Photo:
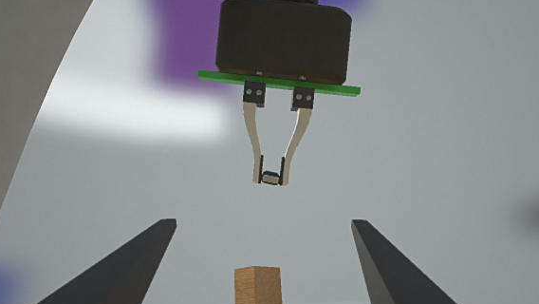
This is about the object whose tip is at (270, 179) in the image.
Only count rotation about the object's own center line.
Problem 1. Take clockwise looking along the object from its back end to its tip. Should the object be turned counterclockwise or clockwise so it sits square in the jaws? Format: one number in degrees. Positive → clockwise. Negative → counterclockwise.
7
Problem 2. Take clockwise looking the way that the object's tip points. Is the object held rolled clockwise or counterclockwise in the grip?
Counterclockwise
